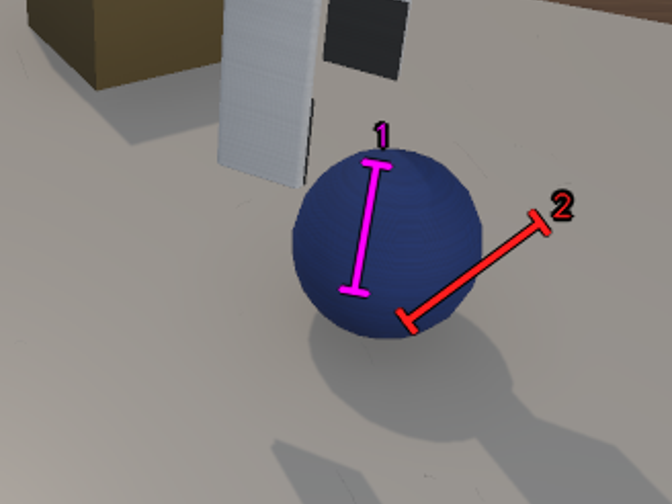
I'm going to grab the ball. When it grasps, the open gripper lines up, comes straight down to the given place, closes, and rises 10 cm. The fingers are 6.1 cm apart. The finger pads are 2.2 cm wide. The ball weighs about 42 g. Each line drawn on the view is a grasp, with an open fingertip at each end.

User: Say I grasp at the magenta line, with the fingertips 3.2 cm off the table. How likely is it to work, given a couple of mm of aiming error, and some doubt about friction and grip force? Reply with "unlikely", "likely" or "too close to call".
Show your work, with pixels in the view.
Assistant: Open fingertips: (354, 291) and (376, 164)
Way in: clear.
The fingers overlap it by 1.9 cm from their tips.
Width at the pads: 4.8 cm
Once gripped, the pads press on it about 10° from head-on.
Weight: about 42 g
Center of mass: (386, 244), 0.6 cm horizontally from the middle of where it's gripped
The pads can hold that.
Answer: likely
